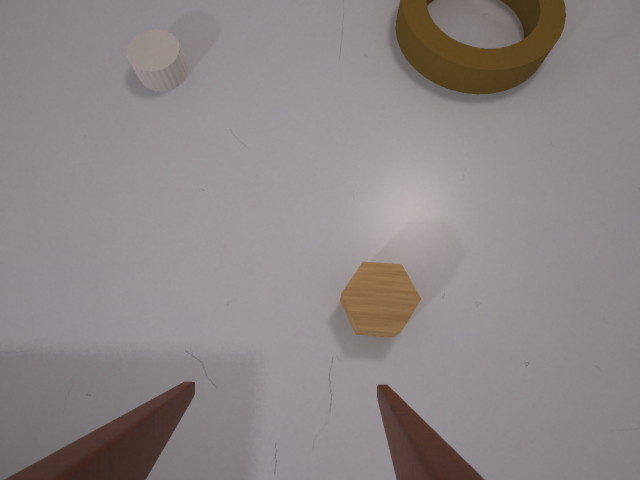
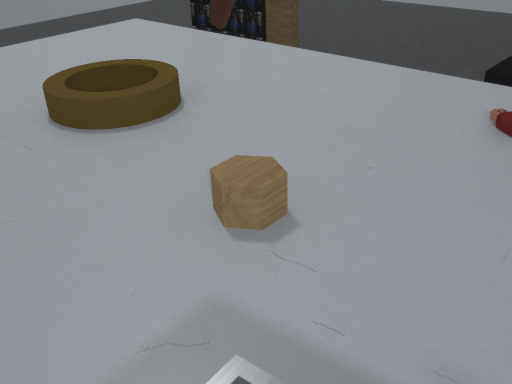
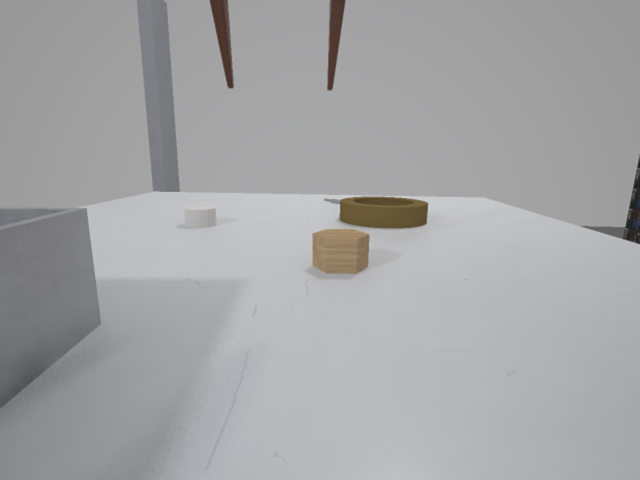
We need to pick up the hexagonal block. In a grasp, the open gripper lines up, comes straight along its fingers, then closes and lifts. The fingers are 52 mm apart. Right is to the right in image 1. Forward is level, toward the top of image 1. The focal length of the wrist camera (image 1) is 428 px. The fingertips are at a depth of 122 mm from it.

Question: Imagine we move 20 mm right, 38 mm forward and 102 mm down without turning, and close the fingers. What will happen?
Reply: A finger hits the hexagonal block on the way in.

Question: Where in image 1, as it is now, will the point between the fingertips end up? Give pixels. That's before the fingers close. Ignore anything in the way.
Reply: (339, 312)

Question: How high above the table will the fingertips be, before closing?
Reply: 14 mm
